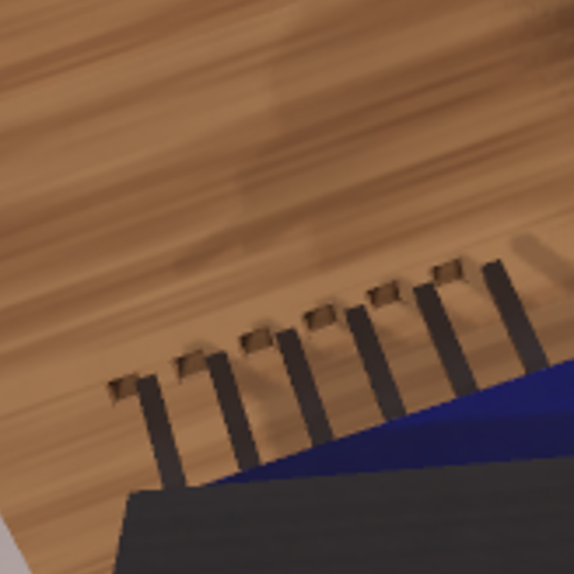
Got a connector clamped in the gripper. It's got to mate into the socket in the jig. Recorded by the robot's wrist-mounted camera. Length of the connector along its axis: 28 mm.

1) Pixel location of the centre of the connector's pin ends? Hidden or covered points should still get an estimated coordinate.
(321, 325)
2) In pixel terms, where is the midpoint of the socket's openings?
(289, 332)
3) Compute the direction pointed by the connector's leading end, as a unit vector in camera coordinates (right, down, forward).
[-0.31, -0.62, 0.72]
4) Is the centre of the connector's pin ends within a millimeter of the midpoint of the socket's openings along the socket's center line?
No
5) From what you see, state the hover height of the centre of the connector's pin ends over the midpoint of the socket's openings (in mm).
5.3 mm
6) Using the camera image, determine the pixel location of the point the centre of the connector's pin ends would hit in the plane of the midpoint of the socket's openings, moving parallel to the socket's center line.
(295, 253)
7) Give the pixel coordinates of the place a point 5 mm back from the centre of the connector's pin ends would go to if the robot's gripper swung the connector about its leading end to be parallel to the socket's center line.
(348, 398)
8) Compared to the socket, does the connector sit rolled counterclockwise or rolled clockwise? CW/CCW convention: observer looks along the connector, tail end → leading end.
Clockwise
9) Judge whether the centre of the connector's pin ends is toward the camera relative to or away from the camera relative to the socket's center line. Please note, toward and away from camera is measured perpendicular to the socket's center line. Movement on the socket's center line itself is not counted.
Toward
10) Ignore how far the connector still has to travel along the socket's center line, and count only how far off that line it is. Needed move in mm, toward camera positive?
-5.2 mm
